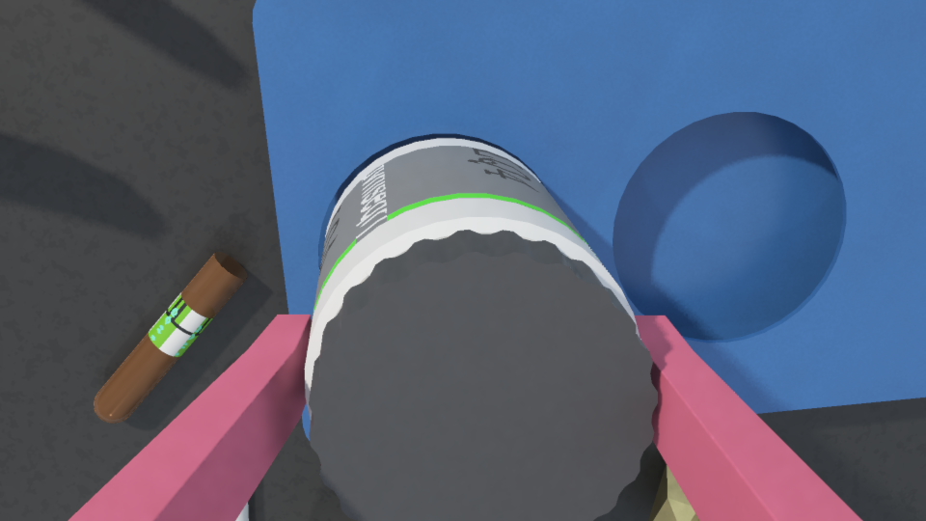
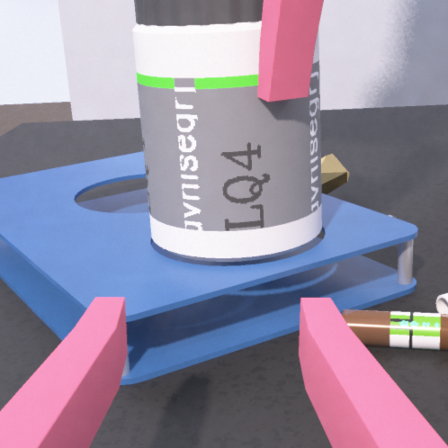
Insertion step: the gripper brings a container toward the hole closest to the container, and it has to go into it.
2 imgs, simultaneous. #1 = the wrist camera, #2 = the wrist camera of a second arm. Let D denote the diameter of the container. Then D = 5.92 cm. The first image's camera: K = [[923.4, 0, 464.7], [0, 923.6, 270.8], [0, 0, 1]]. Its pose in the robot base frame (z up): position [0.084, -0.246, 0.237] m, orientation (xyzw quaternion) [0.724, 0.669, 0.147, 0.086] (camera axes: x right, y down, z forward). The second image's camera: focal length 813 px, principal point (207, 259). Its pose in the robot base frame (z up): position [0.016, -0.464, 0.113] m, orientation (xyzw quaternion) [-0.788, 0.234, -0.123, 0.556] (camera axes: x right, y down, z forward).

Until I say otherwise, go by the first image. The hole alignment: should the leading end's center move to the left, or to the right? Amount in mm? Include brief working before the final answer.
Leading end at (445, 255), hole at (442, 255)
Gap along the axis ≈ 0.2 mm
Pushed straight in, it lands at (445, 255)
Its miss has a component of 2.3 px to the right
Scale that way ≈ 4.06 px/mm
Offset = 2.3 / 4.06 = 0.6 mm
So: Left, 0.6 mm
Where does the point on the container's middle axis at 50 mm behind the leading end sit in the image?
(464, 334)
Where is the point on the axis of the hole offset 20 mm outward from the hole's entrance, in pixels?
(449, 282)
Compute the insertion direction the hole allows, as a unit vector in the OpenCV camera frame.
[-0.10, -0.32, 0.94]
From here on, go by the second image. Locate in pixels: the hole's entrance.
(237, 234)
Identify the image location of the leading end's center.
(236, 233)
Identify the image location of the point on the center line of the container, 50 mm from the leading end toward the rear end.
(228, 89)
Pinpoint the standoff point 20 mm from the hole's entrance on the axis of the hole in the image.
(234, 178)
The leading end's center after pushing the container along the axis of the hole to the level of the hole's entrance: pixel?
(236, 233)
